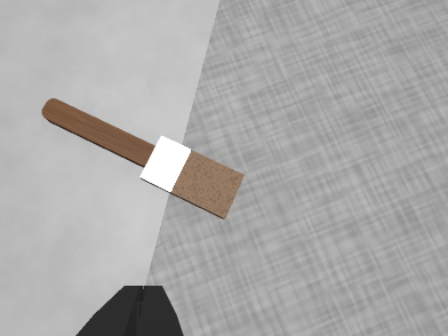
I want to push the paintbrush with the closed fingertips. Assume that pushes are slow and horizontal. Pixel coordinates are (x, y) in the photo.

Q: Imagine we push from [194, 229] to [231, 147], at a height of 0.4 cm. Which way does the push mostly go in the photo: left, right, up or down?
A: up

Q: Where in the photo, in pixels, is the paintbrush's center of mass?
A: [151, 157]

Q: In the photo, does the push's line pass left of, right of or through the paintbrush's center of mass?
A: Right of it

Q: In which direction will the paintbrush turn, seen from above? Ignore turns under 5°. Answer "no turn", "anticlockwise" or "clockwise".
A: anticlockwise
